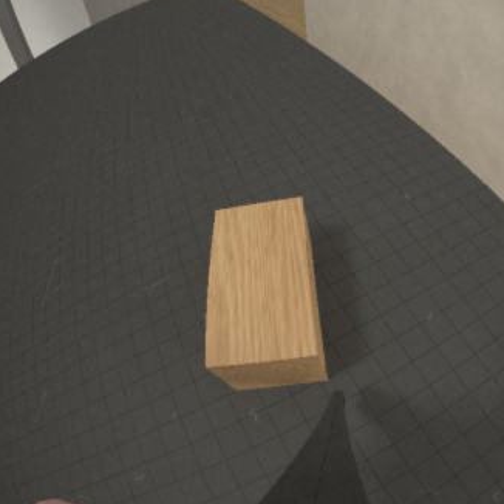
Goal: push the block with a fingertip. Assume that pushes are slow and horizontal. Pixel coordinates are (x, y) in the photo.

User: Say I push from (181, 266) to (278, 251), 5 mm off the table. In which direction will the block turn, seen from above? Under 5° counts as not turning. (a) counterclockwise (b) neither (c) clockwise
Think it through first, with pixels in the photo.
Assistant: In the photo, it goes mostly right.
The center of mass is at (267, 293). Projected to the push's height, it's at (273, 306).
The push's line passes above the center of mass.
Pushing right, above the center of mass, turns it clockwise.
Answer: c
